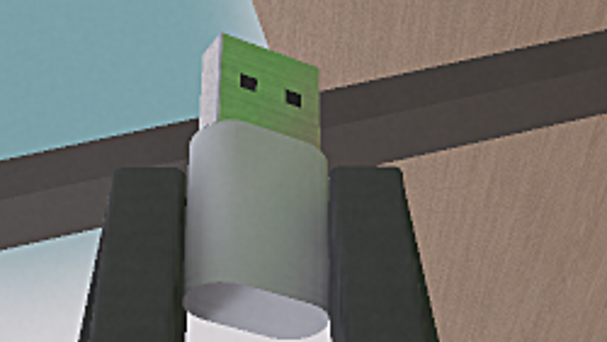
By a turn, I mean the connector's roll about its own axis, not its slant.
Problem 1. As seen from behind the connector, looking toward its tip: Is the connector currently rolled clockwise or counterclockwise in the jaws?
clockwise

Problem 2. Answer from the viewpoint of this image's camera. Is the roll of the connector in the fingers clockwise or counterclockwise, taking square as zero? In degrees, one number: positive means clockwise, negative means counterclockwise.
29

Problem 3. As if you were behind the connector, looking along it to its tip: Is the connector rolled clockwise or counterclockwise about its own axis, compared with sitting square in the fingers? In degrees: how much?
29 degrees clockwise
